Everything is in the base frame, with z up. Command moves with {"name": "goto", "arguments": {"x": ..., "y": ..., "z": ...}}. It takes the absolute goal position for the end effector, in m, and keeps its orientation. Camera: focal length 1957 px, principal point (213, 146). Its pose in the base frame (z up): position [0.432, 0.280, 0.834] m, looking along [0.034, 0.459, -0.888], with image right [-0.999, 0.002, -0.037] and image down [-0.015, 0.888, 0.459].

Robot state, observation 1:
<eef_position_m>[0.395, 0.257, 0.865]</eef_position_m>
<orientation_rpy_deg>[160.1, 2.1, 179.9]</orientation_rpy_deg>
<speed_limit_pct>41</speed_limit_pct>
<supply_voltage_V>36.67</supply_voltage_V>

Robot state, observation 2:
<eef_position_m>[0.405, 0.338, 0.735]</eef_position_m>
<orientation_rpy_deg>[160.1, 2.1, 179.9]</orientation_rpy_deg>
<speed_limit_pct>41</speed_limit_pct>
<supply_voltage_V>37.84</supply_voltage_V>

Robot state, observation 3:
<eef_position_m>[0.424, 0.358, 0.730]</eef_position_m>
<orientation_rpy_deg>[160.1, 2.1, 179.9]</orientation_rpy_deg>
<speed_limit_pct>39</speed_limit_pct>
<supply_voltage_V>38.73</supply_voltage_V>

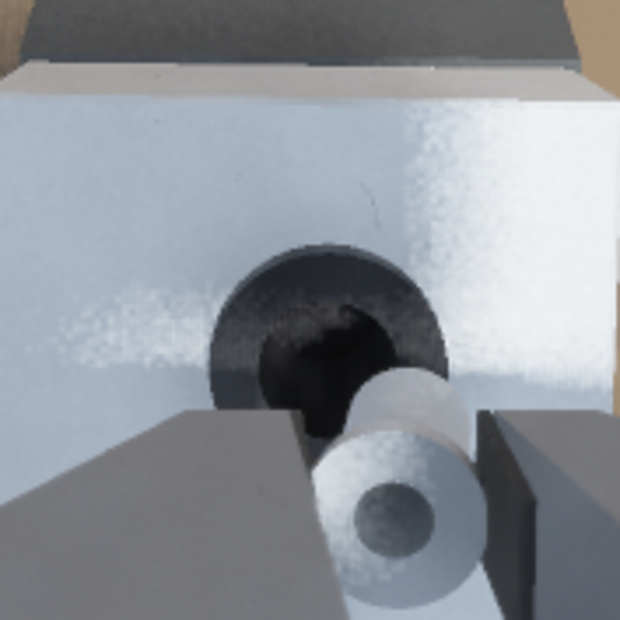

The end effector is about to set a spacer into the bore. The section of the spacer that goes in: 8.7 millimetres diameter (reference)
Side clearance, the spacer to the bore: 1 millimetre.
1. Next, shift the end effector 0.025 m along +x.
{"name": "goto", "arguments": {"x": 0.449, "y": 0.358, "z": 0.730}}

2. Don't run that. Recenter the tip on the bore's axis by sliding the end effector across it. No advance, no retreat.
{"name": "goto", "arguments": {"x": 0.430, "y": 0.356, "z": 0.729}}

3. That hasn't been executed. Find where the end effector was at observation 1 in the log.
[0.395, 0.257, 0.865]
